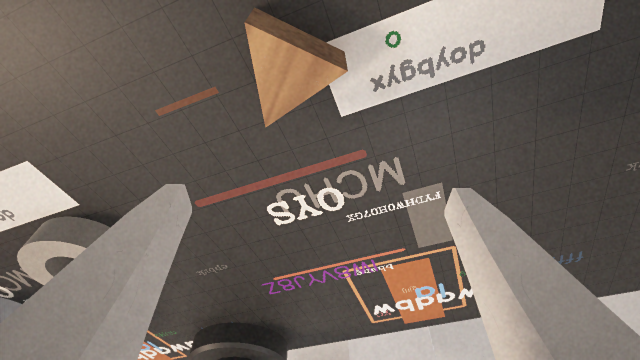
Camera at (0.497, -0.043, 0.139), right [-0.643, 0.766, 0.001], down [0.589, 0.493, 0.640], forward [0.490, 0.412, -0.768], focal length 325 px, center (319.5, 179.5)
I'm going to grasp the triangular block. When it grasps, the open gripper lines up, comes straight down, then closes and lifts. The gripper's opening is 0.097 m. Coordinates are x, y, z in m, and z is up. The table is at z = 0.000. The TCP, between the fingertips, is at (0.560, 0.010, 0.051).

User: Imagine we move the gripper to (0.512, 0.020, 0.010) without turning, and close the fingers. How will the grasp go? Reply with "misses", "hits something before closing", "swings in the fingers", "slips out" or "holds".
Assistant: hits something before closing

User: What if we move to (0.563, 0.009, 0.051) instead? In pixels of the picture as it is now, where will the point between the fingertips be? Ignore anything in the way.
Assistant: (315, 201)

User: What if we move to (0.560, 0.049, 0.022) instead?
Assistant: (380, 195)

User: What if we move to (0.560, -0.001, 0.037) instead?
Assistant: (299, 162)
